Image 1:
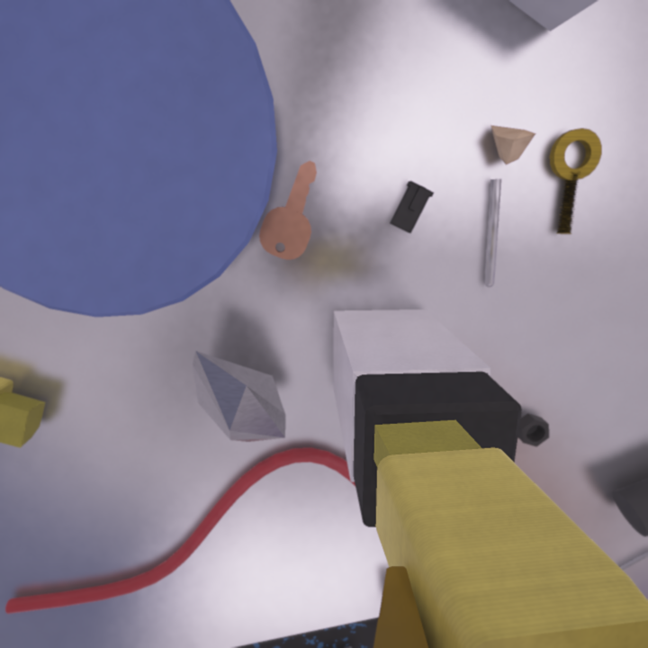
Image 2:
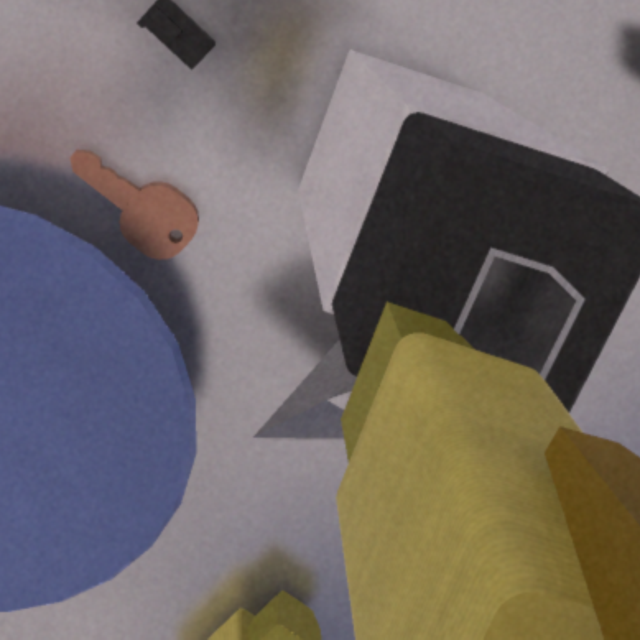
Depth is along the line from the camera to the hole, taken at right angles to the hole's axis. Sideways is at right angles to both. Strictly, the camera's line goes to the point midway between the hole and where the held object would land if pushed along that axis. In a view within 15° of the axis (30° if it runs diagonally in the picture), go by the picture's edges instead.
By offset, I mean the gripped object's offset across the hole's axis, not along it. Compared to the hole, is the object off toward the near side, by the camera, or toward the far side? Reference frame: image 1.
Toward the near side, 17.1 mm.
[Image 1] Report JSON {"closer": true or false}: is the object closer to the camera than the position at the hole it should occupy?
{"closer": true}
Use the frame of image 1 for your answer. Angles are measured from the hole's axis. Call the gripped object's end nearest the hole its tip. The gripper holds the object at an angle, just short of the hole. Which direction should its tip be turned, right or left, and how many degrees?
Right, 4 degrees
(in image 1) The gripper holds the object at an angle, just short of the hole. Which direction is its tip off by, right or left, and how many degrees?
Left, 4 degrees
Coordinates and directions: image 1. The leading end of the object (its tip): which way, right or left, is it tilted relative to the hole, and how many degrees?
Left, 4°
